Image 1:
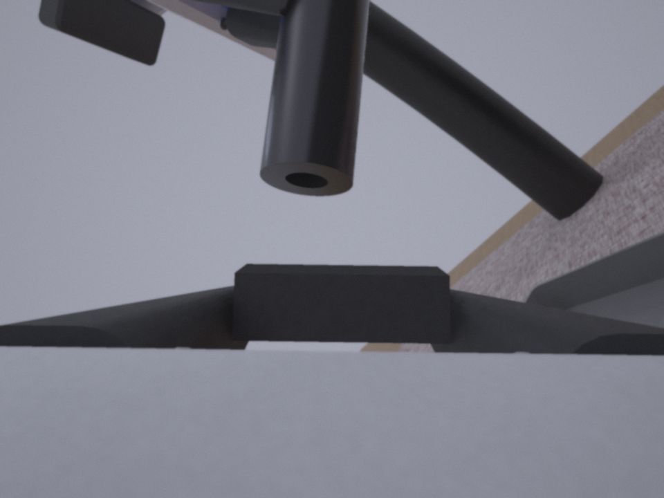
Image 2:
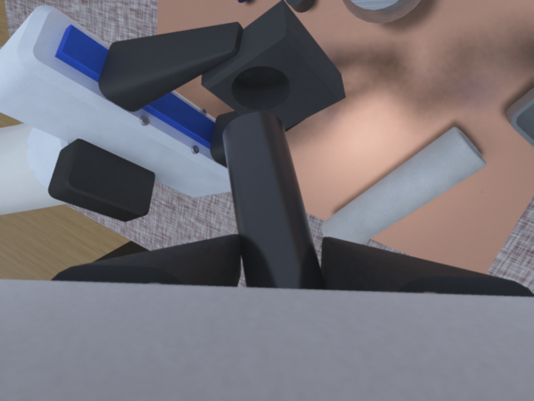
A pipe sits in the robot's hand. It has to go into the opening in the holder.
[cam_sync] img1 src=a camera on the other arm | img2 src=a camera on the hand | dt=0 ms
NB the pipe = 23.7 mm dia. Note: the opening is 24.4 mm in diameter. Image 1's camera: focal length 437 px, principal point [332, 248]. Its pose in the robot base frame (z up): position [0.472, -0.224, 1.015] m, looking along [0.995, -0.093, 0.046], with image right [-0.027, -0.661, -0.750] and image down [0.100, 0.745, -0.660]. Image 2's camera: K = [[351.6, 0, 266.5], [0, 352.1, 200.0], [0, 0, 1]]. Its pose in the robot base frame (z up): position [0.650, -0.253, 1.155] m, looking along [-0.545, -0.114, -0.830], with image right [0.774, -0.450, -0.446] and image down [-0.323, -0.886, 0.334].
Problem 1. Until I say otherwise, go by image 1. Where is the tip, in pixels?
[306, 180]
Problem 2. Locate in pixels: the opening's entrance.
[314, 268]
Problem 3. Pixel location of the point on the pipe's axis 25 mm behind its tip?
[316, 91]
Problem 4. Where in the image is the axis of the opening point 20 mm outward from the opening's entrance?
[315, 191]
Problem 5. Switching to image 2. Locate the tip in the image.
[253, 133]
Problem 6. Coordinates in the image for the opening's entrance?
[261, 89]
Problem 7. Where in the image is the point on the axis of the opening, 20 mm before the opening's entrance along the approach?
[263, 128]
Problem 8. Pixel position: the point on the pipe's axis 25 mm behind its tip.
[265, 189]
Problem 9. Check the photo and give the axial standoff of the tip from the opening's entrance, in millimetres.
22.1
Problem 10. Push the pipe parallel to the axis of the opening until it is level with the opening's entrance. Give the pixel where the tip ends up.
[251, 90]
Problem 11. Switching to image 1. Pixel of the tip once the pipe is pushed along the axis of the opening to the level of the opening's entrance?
[304, 267]
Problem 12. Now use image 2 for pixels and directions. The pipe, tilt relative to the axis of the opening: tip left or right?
Left
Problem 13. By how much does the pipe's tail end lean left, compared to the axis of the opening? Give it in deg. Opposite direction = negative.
-8
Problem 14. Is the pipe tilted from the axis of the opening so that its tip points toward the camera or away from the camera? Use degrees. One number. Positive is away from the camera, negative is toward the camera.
0
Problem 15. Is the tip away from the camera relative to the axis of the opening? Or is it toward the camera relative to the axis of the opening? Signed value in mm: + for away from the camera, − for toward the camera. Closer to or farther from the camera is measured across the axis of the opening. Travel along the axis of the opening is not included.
0.1
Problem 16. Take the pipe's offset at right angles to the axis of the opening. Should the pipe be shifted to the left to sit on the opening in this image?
No
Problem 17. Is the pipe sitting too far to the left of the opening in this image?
Yes
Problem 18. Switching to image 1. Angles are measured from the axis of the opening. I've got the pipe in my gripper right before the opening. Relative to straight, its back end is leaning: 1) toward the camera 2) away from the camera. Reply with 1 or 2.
2
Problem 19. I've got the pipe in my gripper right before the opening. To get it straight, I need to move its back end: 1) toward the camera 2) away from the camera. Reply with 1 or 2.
1
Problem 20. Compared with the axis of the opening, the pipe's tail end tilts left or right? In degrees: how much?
5 deg right
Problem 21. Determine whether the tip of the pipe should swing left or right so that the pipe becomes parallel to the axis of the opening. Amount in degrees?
5 deg right
